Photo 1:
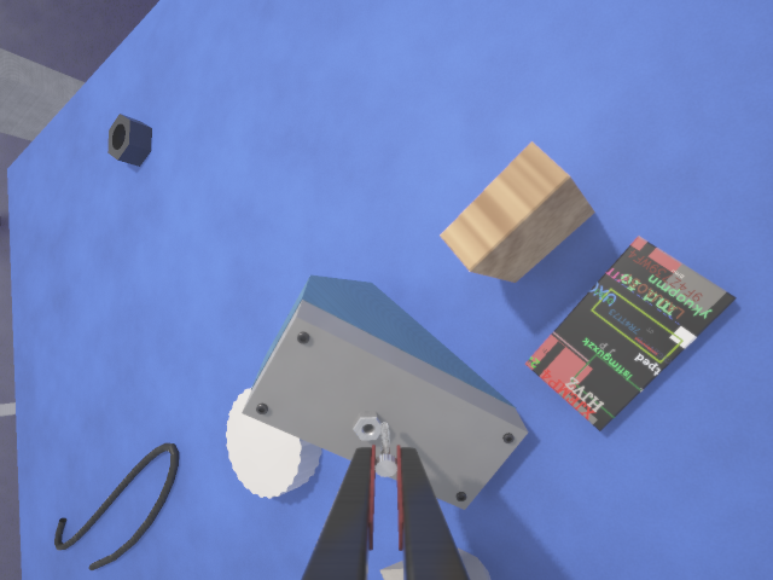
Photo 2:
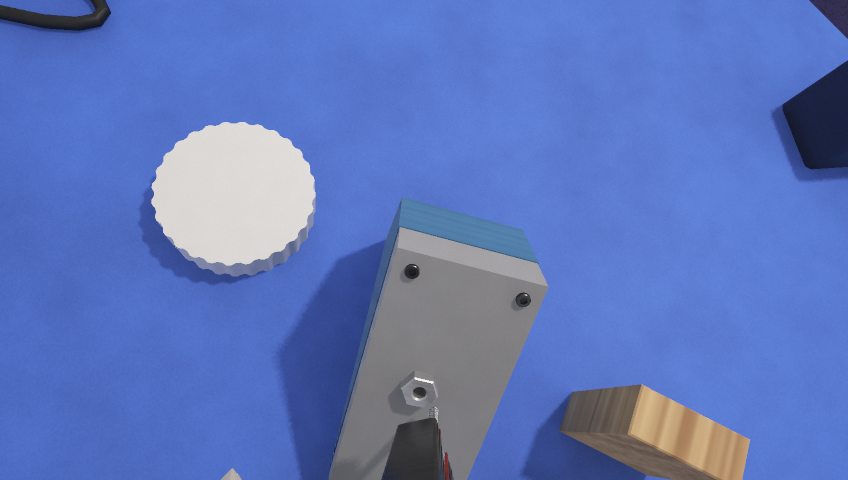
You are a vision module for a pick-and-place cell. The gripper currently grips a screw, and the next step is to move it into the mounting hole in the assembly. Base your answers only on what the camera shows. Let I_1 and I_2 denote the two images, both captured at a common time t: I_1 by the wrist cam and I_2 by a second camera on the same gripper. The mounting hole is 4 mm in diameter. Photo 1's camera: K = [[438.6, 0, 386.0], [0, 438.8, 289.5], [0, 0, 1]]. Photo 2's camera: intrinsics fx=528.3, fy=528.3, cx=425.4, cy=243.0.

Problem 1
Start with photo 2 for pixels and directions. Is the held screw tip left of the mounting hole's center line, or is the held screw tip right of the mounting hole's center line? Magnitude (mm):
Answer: Right, 4.2 mm
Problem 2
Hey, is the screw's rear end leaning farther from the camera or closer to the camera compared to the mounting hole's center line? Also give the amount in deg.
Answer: Can't tell exactly from this view: probably between 9° closer and 26° farther. A closer look or another angle would help.
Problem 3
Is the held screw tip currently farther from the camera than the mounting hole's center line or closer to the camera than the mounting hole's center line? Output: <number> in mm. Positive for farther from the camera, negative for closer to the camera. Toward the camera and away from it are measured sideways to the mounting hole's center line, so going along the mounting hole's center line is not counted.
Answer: 4.8
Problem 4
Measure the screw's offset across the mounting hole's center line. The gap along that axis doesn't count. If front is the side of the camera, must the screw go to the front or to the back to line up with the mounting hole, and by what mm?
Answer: To the front, 4.8 mm.
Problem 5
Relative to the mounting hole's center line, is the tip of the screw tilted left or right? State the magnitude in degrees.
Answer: Unclear from this view: somewhere between 2° left and 26° right. A closer look or another angle would help.
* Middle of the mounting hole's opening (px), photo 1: [368, 429]
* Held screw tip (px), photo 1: [384, 425]
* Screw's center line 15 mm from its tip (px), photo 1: [385, 457]
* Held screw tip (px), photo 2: [433, 410]
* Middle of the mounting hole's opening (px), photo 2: [419, 393]
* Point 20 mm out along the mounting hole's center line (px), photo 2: [419, 444]
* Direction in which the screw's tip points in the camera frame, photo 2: [0.06, -0.38, 0.92]
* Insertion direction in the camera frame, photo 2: [-0.01, -0.39, 0.92]
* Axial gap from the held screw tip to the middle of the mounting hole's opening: 1.6 mm
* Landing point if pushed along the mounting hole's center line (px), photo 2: [433, 406]
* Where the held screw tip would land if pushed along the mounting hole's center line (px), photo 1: [384, 422]
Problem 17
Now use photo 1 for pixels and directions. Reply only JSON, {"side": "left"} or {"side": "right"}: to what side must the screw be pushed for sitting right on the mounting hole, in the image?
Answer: {"side": "left"}
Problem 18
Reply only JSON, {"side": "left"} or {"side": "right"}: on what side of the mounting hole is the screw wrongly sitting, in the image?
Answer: {"side": "right"}
